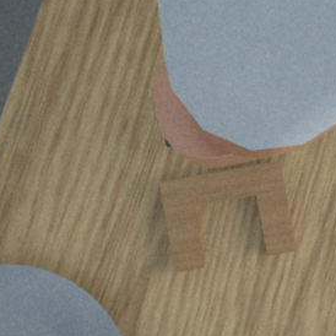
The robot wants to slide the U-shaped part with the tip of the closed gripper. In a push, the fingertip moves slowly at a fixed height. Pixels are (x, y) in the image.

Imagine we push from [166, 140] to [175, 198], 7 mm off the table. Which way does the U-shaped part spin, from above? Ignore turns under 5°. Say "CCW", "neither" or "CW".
CCW
